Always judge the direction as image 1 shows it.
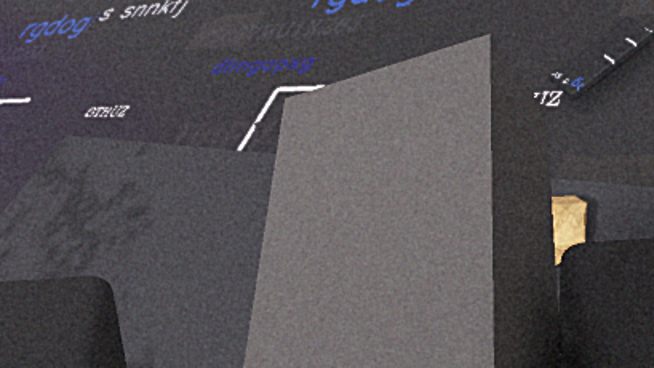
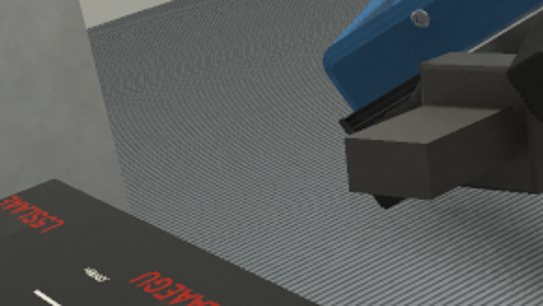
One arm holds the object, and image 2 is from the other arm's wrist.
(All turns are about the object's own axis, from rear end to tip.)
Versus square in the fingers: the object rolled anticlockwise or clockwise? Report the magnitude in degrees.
anticlockwise, 28 degrees
